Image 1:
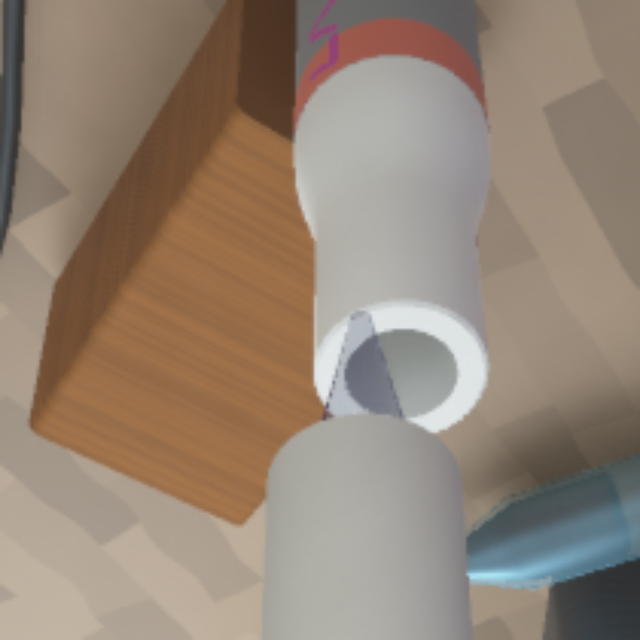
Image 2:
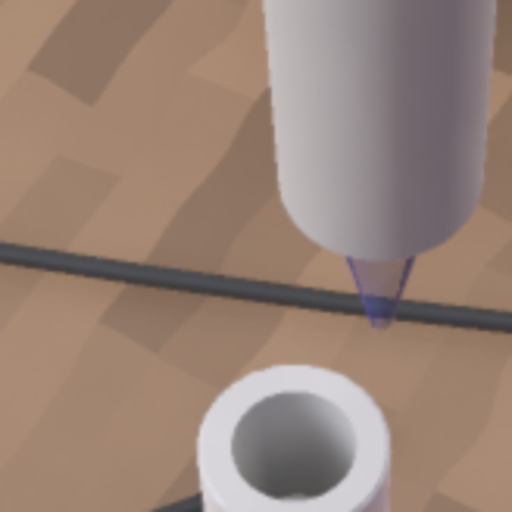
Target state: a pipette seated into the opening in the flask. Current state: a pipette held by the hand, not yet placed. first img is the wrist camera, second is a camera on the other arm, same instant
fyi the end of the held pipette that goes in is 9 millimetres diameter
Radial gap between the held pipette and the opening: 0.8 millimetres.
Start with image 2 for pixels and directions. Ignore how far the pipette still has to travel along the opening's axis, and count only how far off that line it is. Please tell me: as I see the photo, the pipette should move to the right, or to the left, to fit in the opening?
To the left

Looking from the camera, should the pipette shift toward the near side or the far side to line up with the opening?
Near side

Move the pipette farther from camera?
No

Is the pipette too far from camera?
Yes
